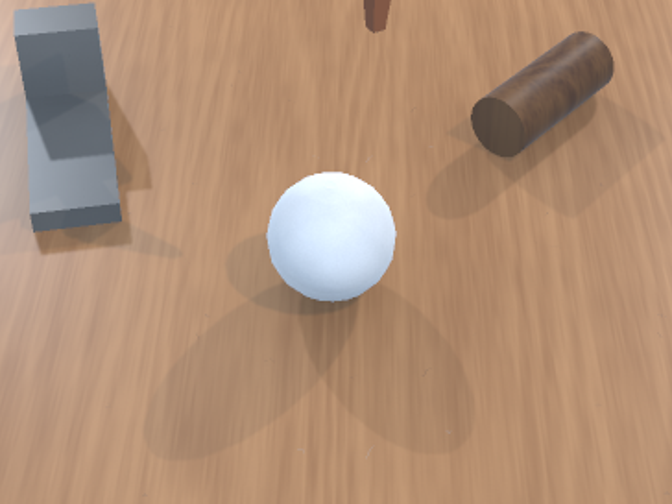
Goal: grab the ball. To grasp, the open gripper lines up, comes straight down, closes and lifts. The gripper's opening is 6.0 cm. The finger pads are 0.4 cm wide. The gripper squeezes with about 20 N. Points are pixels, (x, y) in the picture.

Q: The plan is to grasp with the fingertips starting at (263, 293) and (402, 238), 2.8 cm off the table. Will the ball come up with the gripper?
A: No
